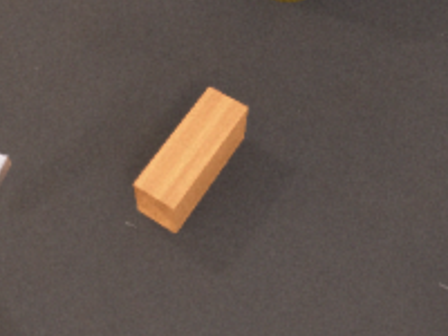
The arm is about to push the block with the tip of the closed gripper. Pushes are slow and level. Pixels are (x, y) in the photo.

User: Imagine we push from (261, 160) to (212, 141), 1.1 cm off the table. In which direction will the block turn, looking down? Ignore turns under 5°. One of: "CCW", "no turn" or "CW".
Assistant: CCW
